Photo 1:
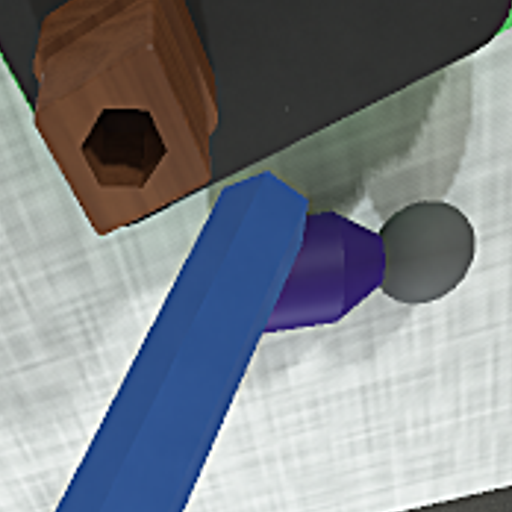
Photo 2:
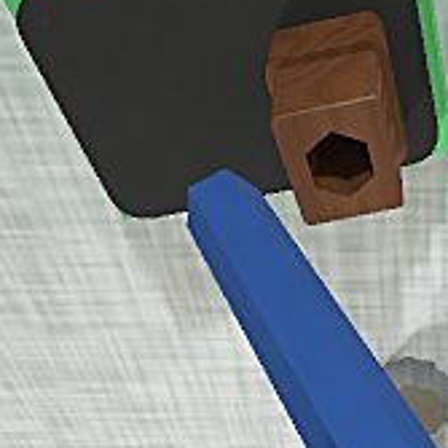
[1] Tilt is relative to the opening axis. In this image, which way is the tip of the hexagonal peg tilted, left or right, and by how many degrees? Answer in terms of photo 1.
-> Right, 20.6 degrees
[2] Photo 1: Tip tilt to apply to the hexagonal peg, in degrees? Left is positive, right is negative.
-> +20.6°
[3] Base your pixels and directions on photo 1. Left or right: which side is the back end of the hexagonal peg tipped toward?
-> Left
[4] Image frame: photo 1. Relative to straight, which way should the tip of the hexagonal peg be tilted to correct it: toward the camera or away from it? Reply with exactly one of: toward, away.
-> away
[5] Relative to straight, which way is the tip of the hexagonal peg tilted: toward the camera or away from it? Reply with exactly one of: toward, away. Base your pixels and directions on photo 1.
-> toward
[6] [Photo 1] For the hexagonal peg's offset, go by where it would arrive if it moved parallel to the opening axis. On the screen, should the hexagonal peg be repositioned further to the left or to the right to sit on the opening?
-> It should be repositioned further to the left.
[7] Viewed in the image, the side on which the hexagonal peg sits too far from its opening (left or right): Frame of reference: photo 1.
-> Right
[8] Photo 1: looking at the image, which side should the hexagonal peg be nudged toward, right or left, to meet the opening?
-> left
